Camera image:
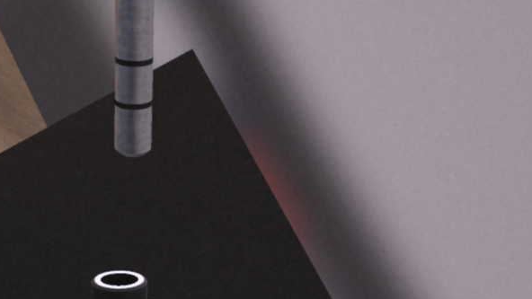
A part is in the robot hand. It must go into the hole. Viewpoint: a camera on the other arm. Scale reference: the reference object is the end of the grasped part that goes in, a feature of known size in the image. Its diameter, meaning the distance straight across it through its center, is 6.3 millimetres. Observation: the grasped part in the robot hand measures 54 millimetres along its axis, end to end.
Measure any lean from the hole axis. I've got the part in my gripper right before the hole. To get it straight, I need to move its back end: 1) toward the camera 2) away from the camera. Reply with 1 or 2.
2
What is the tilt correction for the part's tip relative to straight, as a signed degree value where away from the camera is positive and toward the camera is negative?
-13°
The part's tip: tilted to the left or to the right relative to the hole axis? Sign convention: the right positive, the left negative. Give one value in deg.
0
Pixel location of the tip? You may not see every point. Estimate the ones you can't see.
(132, 152)
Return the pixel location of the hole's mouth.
(119, 279)
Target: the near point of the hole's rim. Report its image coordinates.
(119, 286)
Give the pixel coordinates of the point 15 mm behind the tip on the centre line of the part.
(133, 70)
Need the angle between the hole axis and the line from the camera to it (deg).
70
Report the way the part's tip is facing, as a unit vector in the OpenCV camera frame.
[-0.04, 0.93, 0.37]
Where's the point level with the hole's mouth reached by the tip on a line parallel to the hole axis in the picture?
(131, 279)
